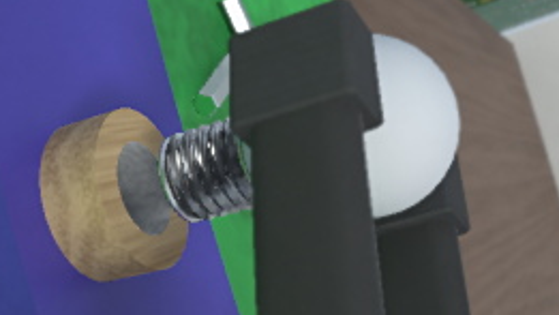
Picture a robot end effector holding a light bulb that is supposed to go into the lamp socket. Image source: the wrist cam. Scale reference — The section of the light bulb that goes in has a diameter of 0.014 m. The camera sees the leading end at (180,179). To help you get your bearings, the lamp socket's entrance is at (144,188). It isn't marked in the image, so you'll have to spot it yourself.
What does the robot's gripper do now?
It's lined up and straight, so slide it straight in.
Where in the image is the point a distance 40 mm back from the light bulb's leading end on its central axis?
(434,104)
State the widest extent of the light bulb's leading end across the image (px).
89 px
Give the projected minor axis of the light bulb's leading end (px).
41 px
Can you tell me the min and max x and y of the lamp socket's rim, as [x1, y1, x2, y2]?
[117, 141, 170, 235]
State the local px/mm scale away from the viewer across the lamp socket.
3.3
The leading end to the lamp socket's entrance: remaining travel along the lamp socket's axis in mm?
6 mm
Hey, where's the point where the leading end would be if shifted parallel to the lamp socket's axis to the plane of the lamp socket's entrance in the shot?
(144,189)
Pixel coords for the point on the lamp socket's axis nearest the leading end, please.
(180,178)
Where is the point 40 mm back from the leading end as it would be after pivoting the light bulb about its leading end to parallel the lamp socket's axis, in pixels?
(434,104)
